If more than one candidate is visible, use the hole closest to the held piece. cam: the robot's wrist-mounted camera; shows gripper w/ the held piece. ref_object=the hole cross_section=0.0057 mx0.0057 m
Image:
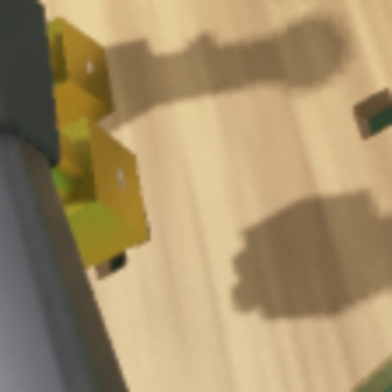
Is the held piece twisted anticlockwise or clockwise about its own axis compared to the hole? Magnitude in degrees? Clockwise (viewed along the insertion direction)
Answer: Hard to tell from this view: somewhere between 25.0° clockwise and 5.0° anticlockwise. A closer look or another angle would help.
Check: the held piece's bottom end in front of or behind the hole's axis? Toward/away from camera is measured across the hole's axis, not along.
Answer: in front
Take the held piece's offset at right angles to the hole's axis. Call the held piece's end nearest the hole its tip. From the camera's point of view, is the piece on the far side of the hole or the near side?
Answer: The near side
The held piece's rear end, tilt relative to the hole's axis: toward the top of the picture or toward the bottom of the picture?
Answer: up
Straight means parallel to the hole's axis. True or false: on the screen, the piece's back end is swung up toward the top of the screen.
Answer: True
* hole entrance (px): [109, 256]
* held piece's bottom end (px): [142, 236]
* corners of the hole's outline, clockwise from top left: [92, 247], [122, 231], [128, 265], [97, 282]
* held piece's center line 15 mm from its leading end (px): [74, 184]
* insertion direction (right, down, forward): [0.69, 0.49, 0.53]
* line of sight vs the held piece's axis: 44.2°
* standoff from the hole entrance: 10 mm
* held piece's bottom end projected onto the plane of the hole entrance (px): [188, 264]
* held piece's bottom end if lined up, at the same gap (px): [64, 230]
